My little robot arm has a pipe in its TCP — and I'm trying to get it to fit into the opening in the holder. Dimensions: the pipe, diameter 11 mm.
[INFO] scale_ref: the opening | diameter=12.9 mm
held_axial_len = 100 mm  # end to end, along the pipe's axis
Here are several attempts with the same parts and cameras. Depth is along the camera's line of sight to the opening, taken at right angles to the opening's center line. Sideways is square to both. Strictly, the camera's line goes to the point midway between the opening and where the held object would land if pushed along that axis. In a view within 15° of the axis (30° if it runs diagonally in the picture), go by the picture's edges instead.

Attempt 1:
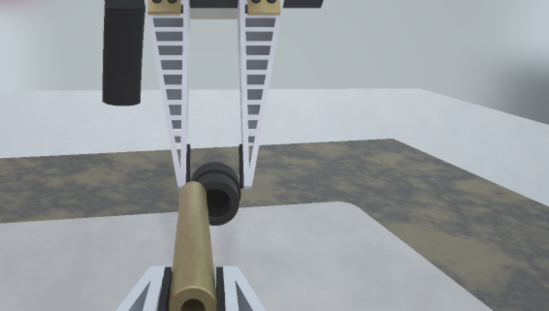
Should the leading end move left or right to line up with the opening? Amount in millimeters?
right, 9.6 mm
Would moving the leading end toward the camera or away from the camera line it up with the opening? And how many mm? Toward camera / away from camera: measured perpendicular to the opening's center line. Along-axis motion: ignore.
away, 5.0 mm
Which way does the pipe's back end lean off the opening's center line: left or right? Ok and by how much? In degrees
right, 2°
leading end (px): (193, 194)
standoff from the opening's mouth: 2.3 mm

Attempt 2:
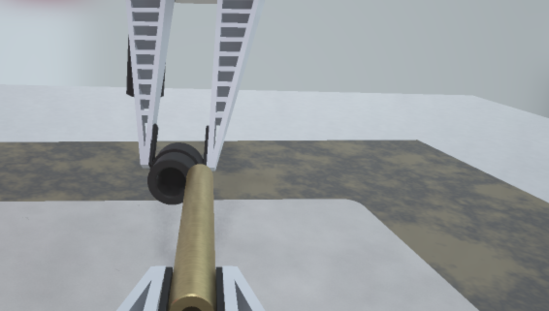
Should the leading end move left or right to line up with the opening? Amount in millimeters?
left, 10.1 mm
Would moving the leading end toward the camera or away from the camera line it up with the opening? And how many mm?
away, 8.1 mm
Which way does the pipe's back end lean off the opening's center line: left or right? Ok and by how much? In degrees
right, 5°
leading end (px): (200, 176)
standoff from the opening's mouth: 0.7 mm

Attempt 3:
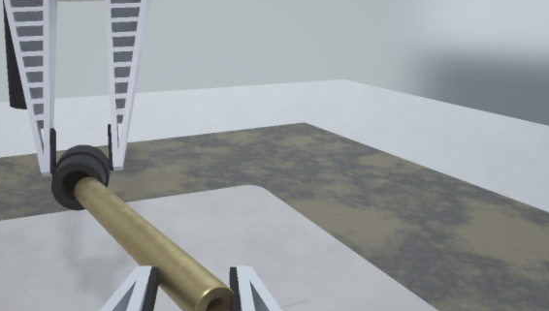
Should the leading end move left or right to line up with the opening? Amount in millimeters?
left, 4.3 mm
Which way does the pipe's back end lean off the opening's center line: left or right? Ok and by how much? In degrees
right, 20°
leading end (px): (87, 190)
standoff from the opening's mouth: 3.2 mm

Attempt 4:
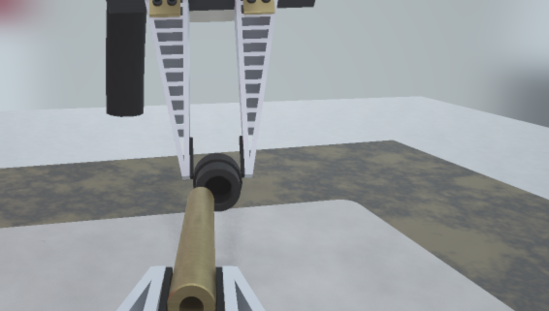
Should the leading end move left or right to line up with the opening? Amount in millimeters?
right, 7.6 mm
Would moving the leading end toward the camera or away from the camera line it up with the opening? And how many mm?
away, 0.6 mm
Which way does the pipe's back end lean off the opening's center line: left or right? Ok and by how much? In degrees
0°
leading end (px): (200, 199)
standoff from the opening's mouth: 14.3 mm

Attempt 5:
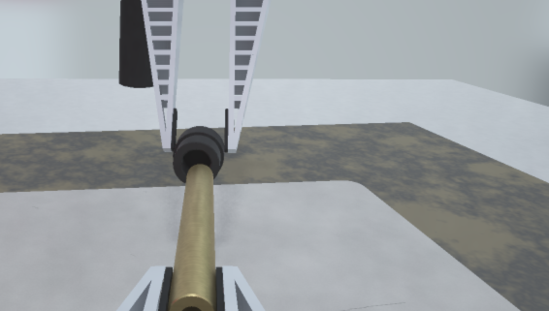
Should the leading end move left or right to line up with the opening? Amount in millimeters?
left, 2.9 mm
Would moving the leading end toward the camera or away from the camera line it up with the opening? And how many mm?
toward, 2.1 mm
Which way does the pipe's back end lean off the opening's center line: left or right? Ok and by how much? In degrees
right, 3°
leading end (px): (200, 176)
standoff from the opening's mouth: 7.8 mm

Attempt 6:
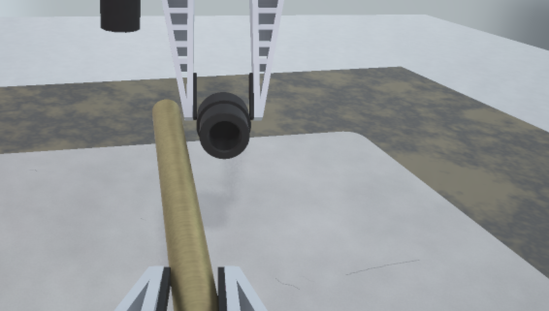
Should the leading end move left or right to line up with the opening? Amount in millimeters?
right, 24.1 mm
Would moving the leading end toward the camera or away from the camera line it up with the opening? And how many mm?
away, 9.4 mm
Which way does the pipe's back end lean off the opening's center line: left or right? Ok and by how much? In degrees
right, 10°
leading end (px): (166, 111)
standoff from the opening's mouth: 1.6 mm

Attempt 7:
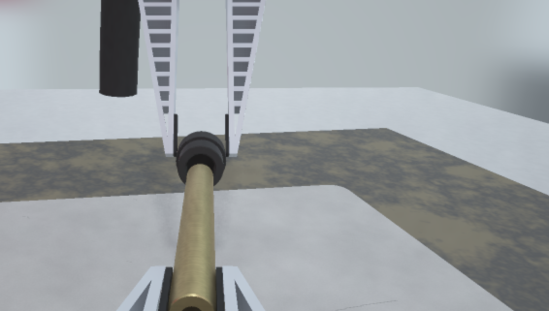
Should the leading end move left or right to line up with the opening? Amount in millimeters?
0.0 mm
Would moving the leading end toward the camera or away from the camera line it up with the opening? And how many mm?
0.0 mm
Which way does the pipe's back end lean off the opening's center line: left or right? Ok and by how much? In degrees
0°
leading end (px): (200, 176)
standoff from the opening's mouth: 11.6 mm

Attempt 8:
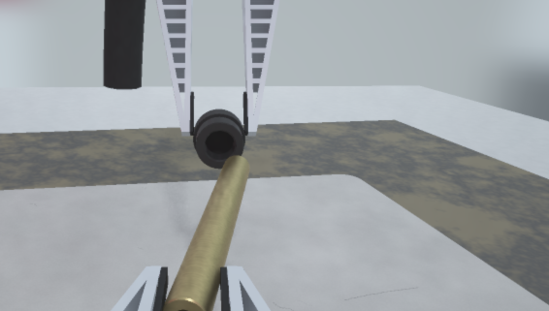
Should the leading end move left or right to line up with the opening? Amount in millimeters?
left, 5.7 mm
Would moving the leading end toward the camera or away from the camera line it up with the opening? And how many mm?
toward, 8.7 mm
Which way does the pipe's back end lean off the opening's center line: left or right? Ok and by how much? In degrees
left, 10°
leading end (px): (236, 167)
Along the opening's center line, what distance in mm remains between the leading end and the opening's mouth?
Unclear when looking along the axis: roughly 0 to 22 mm. A look from the side would help.
